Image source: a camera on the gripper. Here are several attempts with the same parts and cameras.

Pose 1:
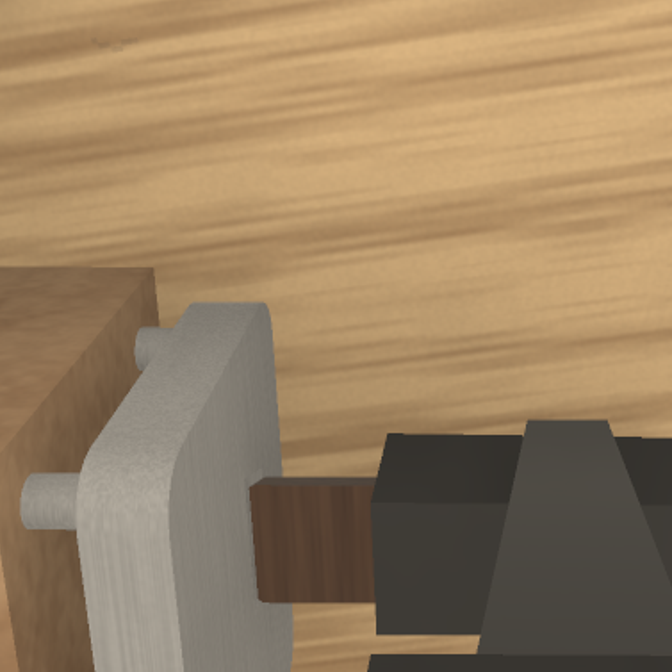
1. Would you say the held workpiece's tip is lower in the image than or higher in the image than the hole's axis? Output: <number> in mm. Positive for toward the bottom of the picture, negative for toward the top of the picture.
0.0
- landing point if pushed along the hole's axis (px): (257, 530)
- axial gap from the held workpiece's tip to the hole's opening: 0.2 mm

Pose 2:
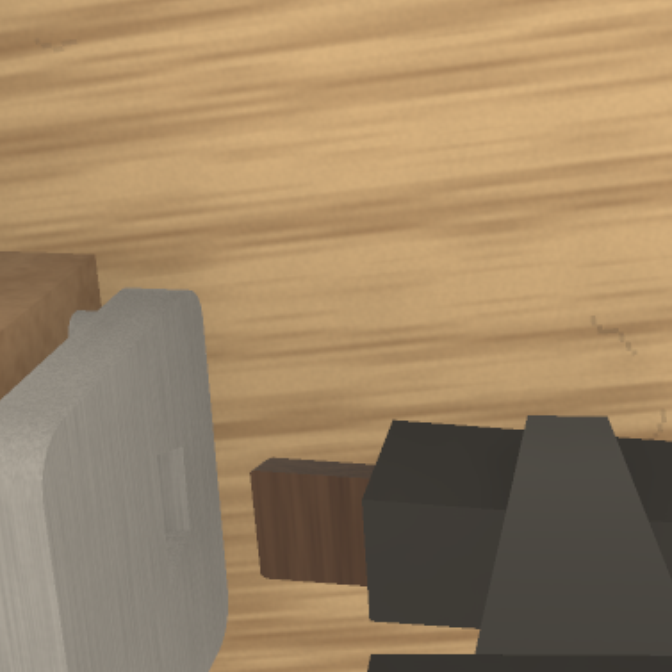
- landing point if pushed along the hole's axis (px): (161, 504)
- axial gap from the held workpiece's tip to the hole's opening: 12.1 mm

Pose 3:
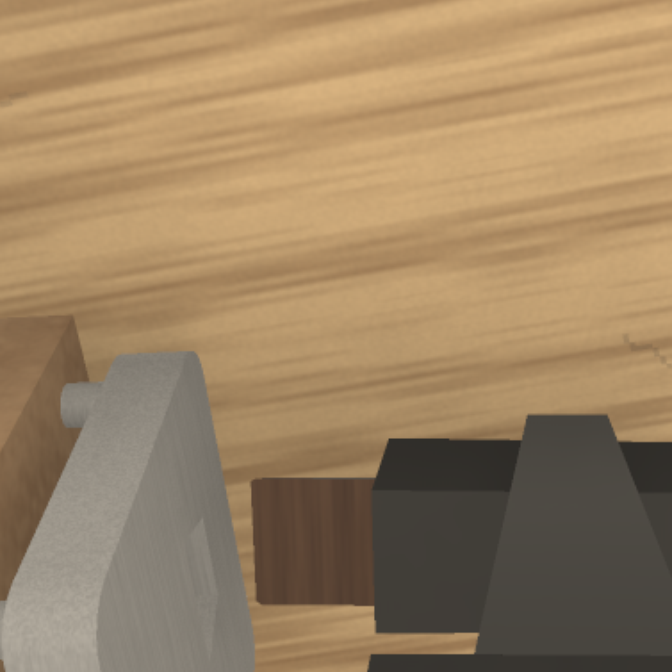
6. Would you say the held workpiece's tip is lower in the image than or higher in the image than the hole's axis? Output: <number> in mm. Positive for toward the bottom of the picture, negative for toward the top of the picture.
-5.1
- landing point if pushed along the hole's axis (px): (203, 533)
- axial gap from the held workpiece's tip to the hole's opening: 6.3 mm

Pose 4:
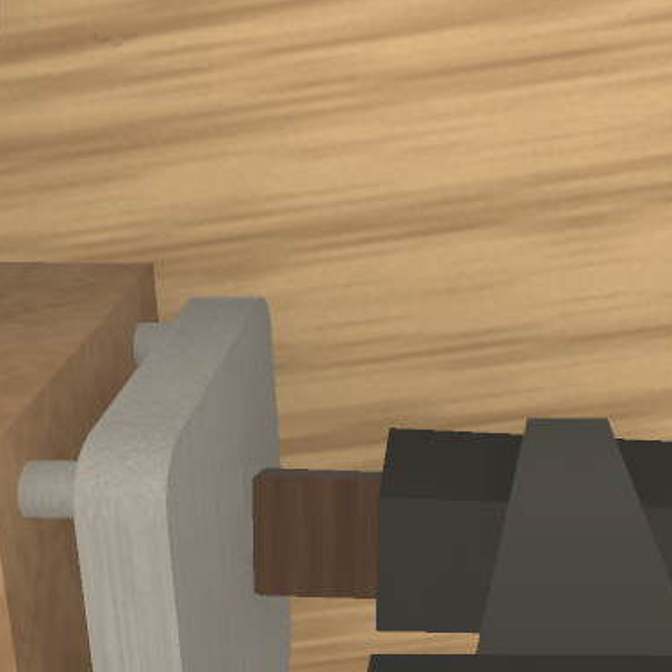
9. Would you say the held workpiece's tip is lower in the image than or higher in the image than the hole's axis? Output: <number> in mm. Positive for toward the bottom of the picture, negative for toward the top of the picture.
-0.4
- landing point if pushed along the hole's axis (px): (252, 522)
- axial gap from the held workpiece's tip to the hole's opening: 0.5 mm

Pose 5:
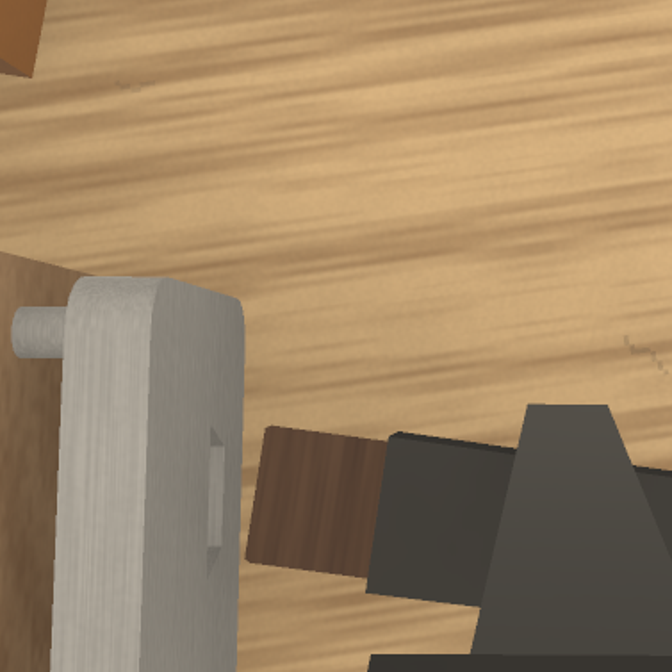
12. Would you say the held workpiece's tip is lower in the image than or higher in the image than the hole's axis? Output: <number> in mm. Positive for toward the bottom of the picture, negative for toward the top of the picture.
-1.0
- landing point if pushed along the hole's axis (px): (208, 490)
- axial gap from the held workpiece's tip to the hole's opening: 5.7 mm

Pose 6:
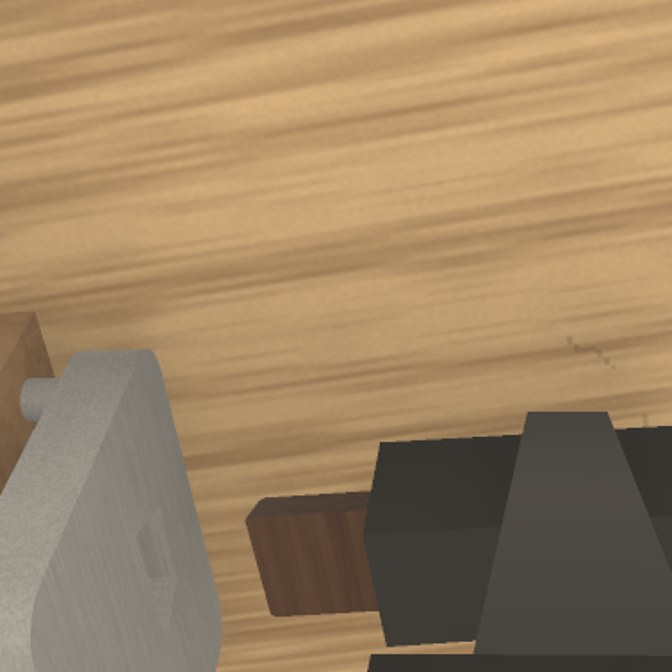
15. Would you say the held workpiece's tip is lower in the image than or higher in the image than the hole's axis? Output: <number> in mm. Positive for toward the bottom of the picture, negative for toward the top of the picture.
-1.5
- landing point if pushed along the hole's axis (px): (148, 553)
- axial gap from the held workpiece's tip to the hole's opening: 13.2 mm

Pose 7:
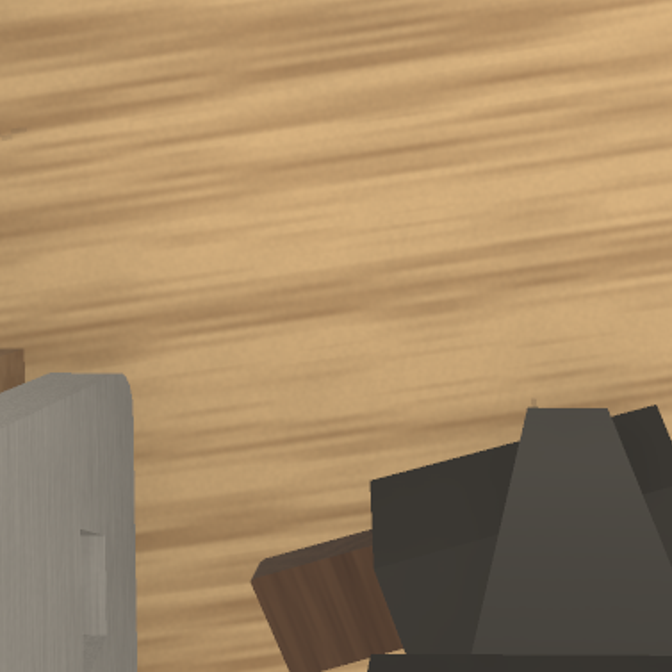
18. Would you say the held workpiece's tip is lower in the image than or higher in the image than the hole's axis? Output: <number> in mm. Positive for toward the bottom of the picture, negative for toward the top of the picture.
1.6
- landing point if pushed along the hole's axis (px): (95, 611)
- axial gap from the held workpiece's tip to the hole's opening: 19.9 mm
